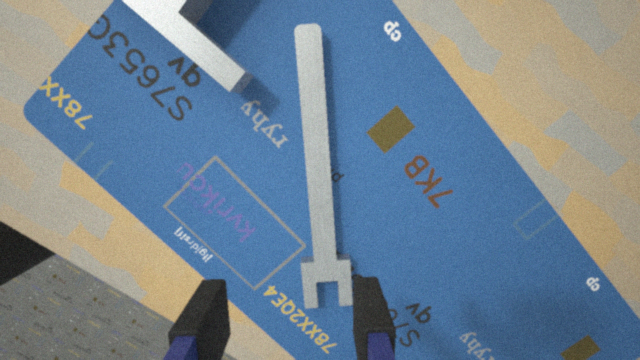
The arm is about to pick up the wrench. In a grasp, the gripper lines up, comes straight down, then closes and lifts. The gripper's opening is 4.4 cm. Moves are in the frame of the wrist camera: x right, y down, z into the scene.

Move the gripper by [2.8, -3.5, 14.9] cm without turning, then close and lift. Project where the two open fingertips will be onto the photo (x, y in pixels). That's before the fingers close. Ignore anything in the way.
[314, 192] and [367, 191]

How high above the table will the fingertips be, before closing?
0.5 cm

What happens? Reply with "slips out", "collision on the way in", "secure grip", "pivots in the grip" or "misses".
collision on the way in

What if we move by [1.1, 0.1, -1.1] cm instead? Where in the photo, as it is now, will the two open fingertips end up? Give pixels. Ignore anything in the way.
[253, 324] and [390, 321]

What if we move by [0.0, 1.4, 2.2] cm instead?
[243, 319] and [347, 318]

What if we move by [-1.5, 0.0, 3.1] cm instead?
[215, 279] and [312, 278]

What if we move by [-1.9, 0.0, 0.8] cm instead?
[185, 298] and [301, 296]

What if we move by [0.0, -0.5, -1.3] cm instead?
[216, 309] and [357, 306]

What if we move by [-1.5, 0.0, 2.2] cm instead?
[209, 286] and [312, 285]

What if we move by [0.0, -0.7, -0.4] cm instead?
[225, 291] and [354, 289]
